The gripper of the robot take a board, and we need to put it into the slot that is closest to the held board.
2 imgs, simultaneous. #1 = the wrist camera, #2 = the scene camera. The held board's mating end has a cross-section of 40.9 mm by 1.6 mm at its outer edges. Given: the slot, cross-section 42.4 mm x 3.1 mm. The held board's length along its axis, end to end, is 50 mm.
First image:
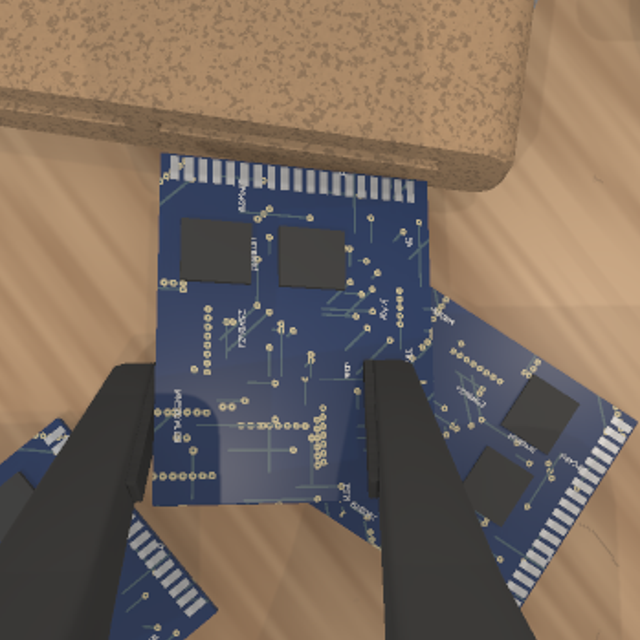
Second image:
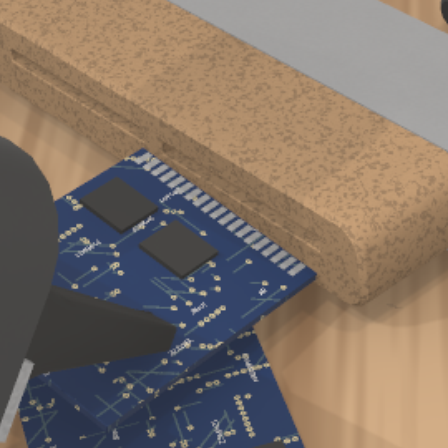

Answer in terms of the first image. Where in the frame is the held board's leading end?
(299, 168)
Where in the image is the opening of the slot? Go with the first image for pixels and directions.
(298, 146)
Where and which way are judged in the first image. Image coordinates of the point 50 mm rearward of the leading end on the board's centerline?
(301, 500)
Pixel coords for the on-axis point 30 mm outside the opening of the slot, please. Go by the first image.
(269, 343)
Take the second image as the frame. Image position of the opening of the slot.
(236, 193)
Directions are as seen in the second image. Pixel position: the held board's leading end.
(228, 211)
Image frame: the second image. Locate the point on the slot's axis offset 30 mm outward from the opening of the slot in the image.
(99, 276)
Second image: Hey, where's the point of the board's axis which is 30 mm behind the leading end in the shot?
(106, 293)
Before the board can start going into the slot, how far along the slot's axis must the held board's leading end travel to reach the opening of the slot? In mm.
2.7 mm
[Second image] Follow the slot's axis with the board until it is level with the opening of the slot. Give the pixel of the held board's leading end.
(239, 204)
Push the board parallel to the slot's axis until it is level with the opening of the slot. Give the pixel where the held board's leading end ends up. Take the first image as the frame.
(302, 152)
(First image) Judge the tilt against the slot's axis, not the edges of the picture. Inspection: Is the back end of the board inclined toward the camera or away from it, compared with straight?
The back end is inclined 6.3° toward the camera.
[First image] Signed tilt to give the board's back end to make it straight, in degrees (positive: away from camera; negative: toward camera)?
+6.3°
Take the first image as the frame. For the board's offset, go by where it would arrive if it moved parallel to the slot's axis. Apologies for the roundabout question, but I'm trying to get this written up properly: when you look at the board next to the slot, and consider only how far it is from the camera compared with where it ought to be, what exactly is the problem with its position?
It's too far from the camera
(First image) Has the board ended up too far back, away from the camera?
Yes
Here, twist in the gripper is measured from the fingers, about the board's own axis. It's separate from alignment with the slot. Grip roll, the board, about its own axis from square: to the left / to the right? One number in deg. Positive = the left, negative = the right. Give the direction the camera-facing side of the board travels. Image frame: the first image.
-14.4
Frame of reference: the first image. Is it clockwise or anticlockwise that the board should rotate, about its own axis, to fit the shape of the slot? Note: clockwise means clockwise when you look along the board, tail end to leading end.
Anticlockwise
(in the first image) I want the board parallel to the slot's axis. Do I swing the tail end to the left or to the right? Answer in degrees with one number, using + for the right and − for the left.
-7.9
